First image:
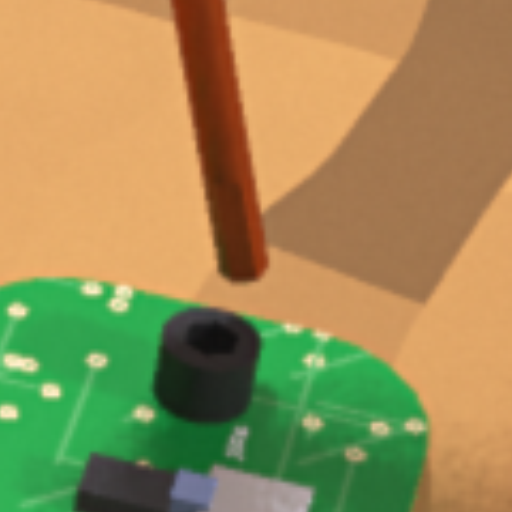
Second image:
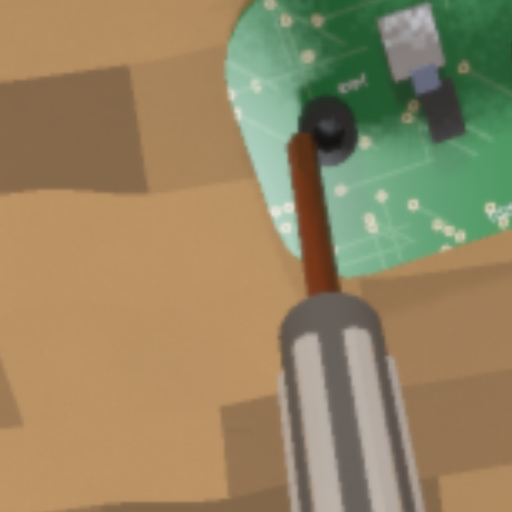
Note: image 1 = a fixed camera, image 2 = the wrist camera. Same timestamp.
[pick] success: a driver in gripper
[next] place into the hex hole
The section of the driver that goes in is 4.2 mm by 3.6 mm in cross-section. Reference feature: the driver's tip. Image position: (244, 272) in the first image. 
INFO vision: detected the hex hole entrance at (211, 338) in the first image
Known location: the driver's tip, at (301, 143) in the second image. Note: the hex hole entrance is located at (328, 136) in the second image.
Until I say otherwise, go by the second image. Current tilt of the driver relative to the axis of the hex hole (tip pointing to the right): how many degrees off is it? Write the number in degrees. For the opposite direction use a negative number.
-3
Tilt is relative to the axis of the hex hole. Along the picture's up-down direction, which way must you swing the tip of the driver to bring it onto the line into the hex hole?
Downward
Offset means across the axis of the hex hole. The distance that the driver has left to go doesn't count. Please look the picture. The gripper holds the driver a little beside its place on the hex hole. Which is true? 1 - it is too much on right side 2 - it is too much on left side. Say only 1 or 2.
2
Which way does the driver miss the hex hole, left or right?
left
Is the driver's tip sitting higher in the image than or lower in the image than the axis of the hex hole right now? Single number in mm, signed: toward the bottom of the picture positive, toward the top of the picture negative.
-0.2
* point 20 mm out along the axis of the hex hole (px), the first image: (247, 147)
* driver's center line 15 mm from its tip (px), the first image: (218, 120)
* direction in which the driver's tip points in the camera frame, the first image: [0.27, 0.81, 0.52]
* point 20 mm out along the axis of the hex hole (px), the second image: (333, 175)
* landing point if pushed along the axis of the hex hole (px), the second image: (300, 135)
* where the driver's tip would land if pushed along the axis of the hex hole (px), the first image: (236, 316)
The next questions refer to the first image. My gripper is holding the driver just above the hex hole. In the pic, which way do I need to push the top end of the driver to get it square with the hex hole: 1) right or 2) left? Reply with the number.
1
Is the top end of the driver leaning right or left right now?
Left
